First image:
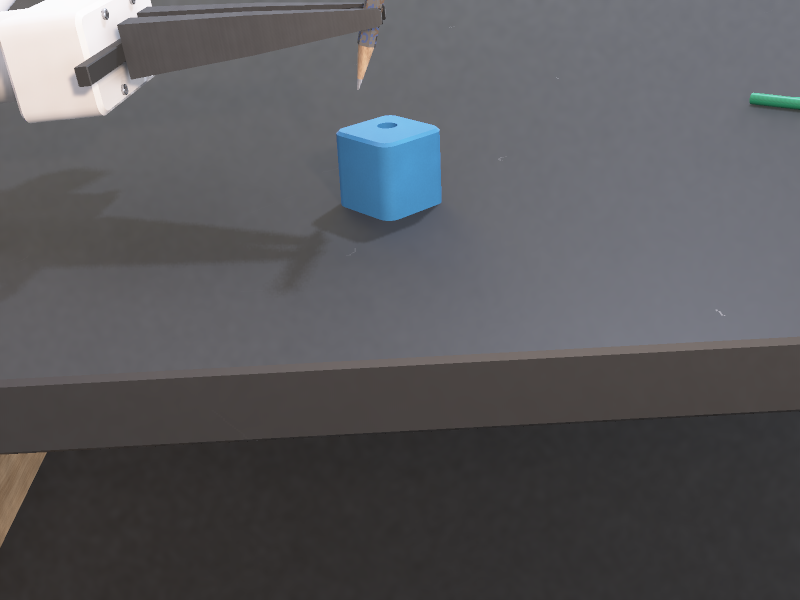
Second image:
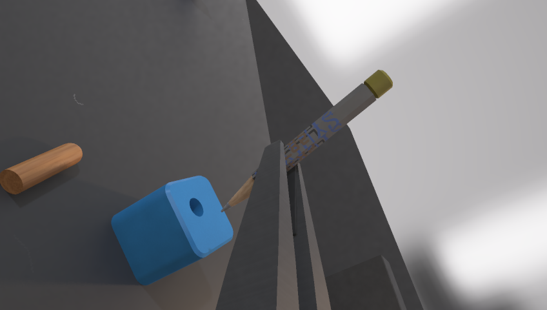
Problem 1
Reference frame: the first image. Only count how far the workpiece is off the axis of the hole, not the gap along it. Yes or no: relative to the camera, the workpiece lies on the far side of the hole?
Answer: Yes
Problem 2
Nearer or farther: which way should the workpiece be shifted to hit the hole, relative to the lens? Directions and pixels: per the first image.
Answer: Nearer
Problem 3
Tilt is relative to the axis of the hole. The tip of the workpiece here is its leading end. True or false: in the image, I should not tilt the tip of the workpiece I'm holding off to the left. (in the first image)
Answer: True
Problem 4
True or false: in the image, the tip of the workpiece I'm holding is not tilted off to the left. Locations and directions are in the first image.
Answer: False
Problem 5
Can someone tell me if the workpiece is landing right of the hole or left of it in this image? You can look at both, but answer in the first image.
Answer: It's landing left of it.
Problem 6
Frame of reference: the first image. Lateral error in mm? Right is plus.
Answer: -12 mm
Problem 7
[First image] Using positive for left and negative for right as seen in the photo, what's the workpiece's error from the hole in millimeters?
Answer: +12 mm
